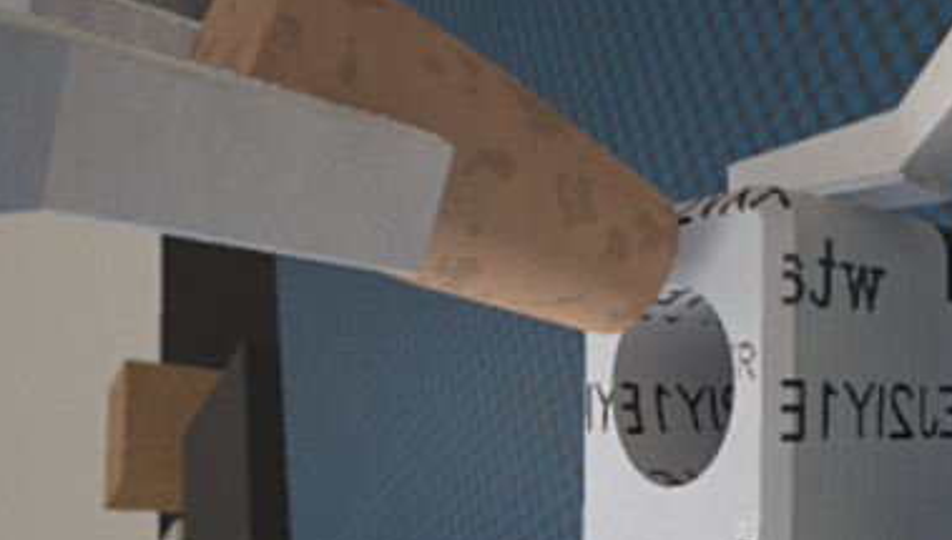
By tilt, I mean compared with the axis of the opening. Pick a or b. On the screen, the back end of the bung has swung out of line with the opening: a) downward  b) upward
b

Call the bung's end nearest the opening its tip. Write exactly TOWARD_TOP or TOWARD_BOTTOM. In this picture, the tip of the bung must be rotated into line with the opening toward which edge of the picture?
TOWARD_TOP

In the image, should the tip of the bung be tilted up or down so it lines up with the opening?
up

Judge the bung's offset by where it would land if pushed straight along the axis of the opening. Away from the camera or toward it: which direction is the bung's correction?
Toward the camera.

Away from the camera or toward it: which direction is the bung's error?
Away from the camera.

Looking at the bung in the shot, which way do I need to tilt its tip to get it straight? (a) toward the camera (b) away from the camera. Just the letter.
a

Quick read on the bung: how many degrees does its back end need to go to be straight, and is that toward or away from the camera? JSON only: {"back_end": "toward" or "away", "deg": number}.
{"back_end": "away", "deg": 1.9}

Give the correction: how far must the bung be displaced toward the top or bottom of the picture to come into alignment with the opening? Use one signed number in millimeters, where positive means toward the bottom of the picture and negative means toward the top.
+13.5 mm
